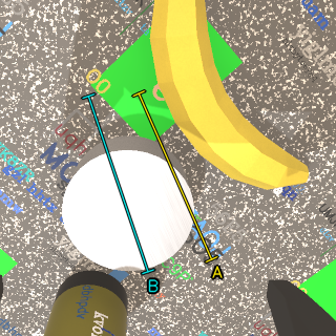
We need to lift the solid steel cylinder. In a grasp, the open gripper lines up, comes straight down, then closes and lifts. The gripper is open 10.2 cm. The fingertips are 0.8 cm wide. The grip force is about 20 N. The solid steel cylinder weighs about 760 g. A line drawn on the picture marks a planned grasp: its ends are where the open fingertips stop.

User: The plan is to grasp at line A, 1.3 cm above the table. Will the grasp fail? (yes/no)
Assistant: yes
